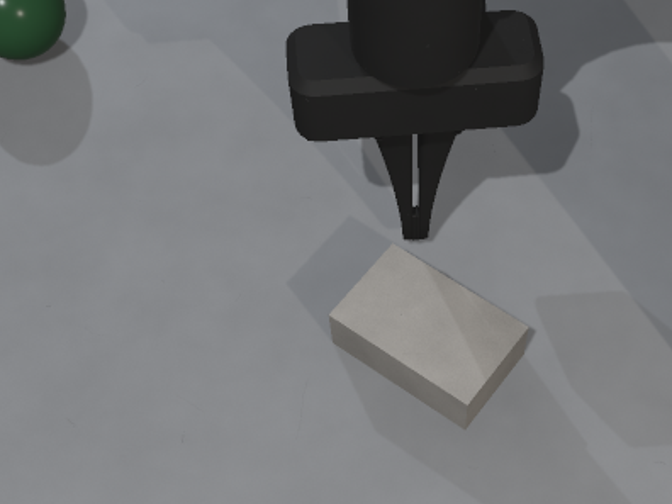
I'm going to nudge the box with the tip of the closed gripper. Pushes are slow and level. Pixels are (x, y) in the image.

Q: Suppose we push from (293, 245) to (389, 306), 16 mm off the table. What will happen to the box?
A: It slides along with almost no turn.
